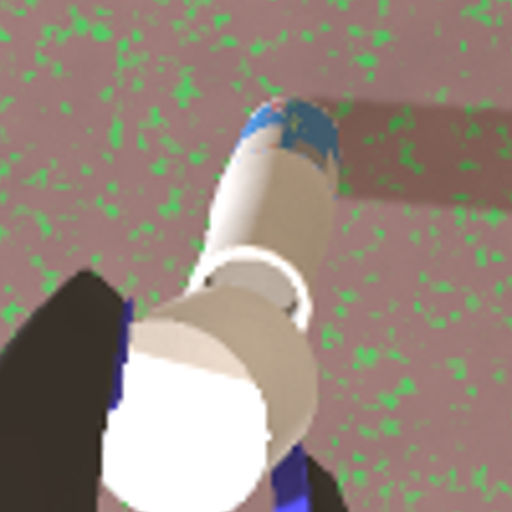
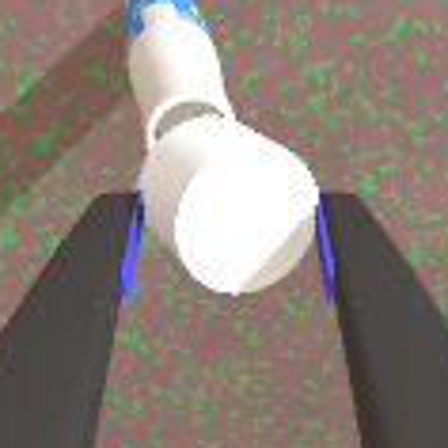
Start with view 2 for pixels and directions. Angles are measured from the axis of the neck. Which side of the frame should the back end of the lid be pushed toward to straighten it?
Left
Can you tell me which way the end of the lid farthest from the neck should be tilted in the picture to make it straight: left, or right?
Left
